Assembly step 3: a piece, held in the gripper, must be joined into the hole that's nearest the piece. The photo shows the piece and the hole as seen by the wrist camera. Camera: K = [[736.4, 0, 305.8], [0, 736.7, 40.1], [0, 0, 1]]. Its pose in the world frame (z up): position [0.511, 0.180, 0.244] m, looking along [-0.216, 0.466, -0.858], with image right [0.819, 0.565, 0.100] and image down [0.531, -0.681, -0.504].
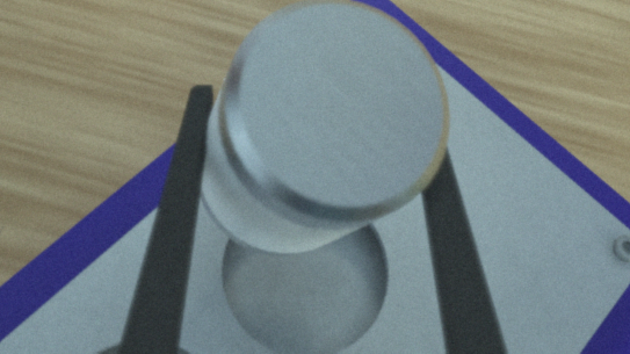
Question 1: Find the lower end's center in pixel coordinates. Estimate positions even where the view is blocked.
(278, 170)

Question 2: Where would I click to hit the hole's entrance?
(306, 267)

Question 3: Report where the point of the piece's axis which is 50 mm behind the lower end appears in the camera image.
(337, 107)

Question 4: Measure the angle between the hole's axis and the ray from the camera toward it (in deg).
14°

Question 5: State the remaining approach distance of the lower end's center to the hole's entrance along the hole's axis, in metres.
Hard to tell when looking along the axis: probably 0.014 to 0.033 m. A side view would settle it.

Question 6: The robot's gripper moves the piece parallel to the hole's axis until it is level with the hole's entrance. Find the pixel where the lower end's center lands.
(272, 203)

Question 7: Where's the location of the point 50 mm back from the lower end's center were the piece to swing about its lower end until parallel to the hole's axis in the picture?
(299, 64)

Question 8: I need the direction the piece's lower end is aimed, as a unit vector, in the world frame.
[-0.19, 0.04, -0.98]

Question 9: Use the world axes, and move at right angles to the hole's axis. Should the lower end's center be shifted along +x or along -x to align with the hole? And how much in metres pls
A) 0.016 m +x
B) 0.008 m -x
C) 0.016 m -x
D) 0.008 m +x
A

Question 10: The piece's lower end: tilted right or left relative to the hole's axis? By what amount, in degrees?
left, 9°

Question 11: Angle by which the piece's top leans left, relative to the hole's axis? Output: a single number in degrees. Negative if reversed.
-9

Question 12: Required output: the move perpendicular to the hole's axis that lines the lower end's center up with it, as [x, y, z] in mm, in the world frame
[16.0, -8.1, 0.0]

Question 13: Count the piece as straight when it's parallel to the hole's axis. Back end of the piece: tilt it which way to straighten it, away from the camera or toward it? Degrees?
Away from the camera, 6°

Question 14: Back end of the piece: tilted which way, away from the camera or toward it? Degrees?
Toward the camera, 6°

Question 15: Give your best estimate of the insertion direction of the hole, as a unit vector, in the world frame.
[0.00, 0.00, -1.00]

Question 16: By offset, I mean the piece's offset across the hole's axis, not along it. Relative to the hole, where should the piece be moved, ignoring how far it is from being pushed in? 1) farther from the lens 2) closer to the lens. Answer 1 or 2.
2

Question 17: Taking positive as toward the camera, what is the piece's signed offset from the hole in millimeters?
-13 mm
